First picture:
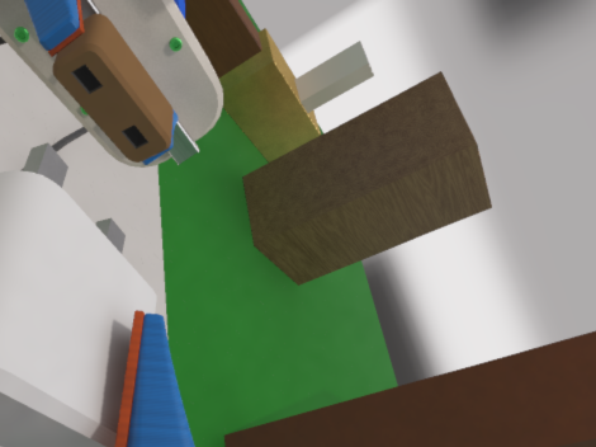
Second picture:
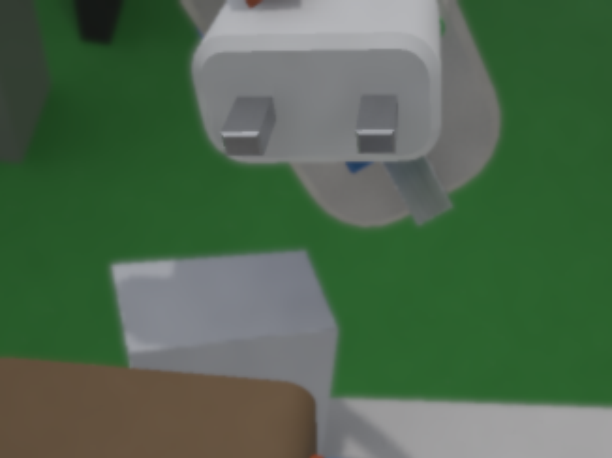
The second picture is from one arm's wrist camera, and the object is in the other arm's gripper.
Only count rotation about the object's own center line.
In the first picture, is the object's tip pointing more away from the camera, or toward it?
Away

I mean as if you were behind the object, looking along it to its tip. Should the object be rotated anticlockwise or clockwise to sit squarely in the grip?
Clockwise

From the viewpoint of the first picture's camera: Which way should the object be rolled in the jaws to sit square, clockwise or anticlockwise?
Clockwise

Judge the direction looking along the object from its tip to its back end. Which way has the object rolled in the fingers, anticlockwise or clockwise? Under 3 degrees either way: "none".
Clockwise

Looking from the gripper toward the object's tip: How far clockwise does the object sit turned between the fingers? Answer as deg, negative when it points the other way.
-26
